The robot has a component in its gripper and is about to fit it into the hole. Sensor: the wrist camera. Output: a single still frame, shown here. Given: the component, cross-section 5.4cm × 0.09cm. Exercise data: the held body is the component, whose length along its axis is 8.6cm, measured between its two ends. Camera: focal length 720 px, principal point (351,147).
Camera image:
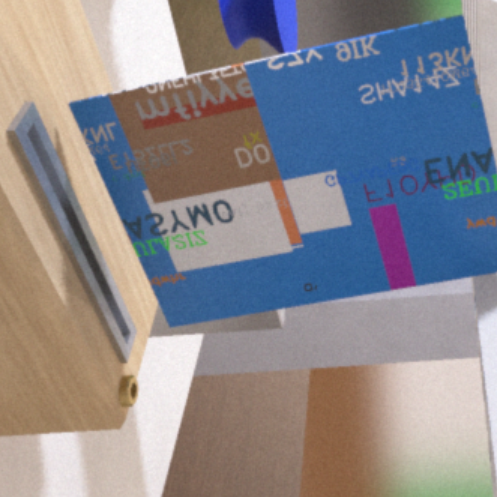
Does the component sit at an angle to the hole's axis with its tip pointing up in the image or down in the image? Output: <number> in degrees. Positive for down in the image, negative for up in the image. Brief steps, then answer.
Tip at (123,223)
50 mm back along its center line: (364,176)
If it were straight, that would be at (370,203)
The difference has a component of 26.6 px up in the image
At about 5.18 px/mm, that's 26.6 / 5.18 = 5.1 mm
Its rear end leans asin(5.1 / 50) = 6° that way, so its tip points down in the image
So: 6
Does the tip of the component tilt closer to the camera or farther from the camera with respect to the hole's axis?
farther
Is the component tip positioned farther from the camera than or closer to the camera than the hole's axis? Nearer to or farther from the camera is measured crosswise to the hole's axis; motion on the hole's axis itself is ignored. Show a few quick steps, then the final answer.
Tip at (123,223), hole at (85,246)
Gap along the axis ≈ 5.0 mm
Pushed straight in, it lands at (98,225)
Its miss has a component of 14.1 px farther from the camera
Scale that way ≈ 2.21 px/mm
Offset = 14.1 / 2.21 = 6.4 mm
So: farther
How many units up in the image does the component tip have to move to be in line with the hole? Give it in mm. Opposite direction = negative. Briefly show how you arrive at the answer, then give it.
Tip at (123,223), hole at (85,246)
Gap along the axis ≈ 5.0 mm
Pushed straight in, it lands at (98,225)
Its miss has a component of 19.8 px up in the image
Scale that way ≈ 5.11 px/mm
Offset = 19.8 / 5.11 = 3.9 mm
So: -3.9
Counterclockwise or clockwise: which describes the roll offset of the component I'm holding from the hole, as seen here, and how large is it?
Clockwise, 11°.
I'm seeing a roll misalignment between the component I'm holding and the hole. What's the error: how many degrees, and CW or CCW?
11° CW
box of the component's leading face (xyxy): [70, 108, 168, 323]
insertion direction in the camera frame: [-0.99, 0.08, 0.07]
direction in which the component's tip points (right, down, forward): [-0.97, 0.19, 0.15]
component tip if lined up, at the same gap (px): (110,244)
